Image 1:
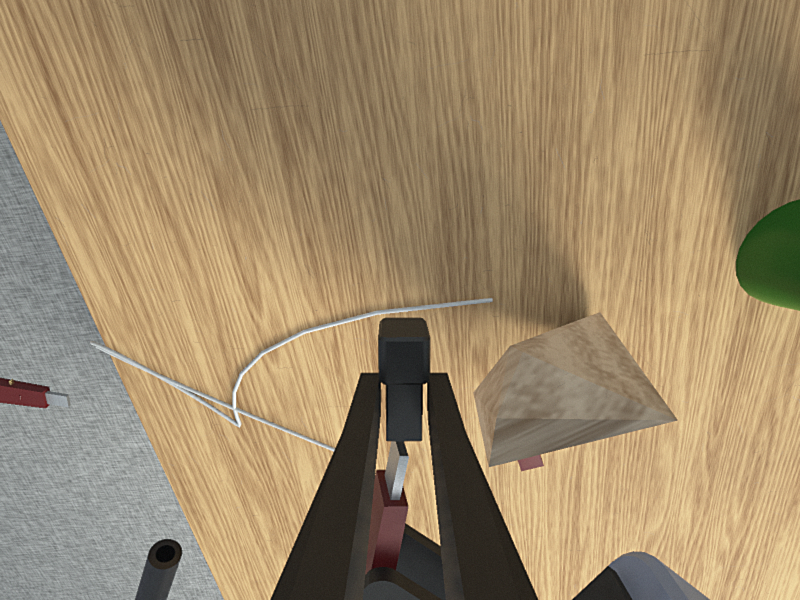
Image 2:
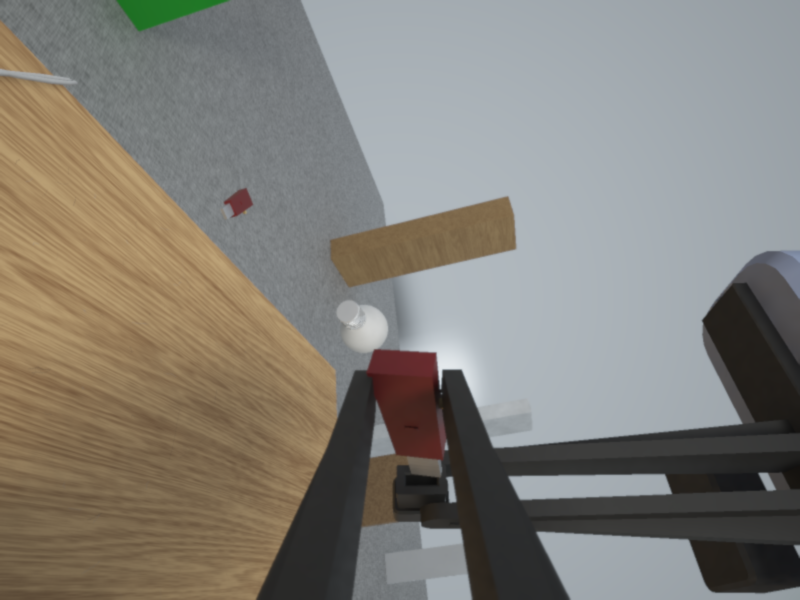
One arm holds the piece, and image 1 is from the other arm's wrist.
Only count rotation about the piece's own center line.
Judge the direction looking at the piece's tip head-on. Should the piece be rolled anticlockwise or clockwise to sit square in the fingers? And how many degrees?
12° clockwise

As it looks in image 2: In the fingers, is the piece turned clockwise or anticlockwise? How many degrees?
12° clockwise
